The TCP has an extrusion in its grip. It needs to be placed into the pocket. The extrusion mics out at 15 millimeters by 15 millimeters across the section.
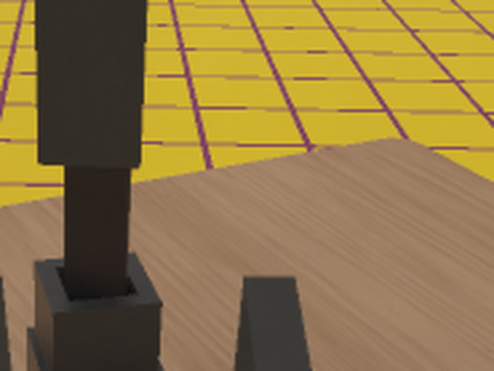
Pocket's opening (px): (96, 280)
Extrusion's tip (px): (97, 277)
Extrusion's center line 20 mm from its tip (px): (98, 207)
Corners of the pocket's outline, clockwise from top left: (58, 268), (119, 263), (134, 293), (71, 299)
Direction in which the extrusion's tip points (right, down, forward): [-0.03, 0.79, 0.61]
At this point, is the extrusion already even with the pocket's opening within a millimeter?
Yes
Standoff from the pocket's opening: 0.9 mm
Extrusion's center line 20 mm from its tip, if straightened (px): (98, 203)
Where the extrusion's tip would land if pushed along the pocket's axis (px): (96, 280)
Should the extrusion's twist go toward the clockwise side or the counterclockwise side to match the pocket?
counterclockwise
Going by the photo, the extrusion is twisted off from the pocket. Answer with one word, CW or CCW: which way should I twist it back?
CCW
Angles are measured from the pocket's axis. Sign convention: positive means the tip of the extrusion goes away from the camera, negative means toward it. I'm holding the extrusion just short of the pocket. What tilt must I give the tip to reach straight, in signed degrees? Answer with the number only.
-6
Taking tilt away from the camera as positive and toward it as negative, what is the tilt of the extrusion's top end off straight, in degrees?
-6°
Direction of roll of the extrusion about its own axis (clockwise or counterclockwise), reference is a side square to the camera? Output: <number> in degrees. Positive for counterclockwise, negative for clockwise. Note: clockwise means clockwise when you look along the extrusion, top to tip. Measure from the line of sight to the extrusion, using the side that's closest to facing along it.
-2
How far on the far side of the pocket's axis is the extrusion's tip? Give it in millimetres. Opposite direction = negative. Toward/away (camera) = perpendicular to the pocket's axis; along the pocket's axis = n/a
0.0
